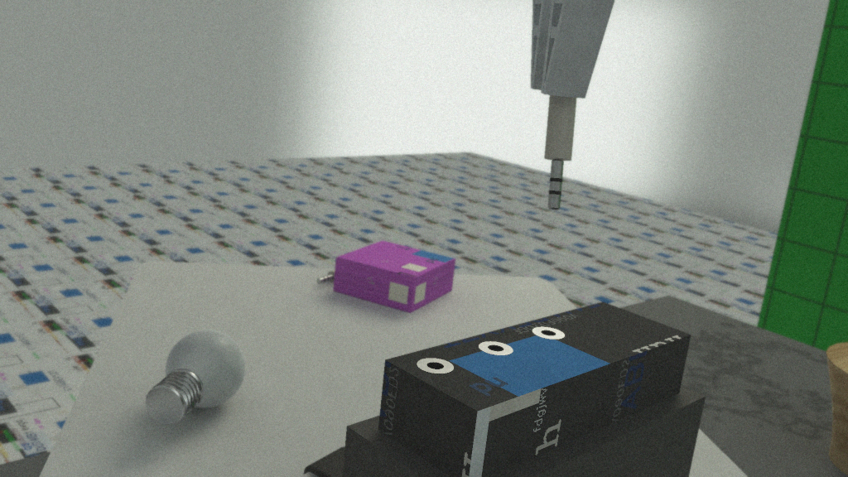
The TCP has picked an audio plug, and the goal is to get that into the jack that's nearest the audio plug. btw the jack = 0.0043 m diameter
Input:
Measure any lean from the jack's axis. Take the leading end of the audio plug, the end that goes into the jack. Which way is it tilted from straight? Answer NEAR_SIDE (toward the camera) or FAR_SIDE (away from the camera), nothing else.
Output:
NEAR_SIDE
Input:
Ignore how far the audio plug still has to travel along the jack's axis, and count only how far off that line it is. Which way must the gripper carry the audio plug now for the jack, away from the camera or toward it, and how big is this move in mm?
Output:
Toward the camera, 2.2 mm.
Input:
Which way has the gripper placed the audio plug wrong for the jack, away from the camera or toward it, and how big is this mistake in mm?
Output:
Away from the camera, 2.2 mm.
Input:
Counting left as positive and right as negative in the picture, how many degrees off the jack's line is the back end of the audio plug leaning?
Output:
4°
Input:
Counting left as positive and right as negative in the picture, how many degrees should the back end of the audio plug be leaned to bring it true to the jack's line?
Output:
-4°
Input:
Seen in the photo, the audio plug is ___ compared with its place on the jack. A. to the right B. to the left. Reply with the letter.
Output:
B
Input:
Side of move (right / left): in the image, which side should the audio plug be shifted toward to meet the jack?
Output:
Right
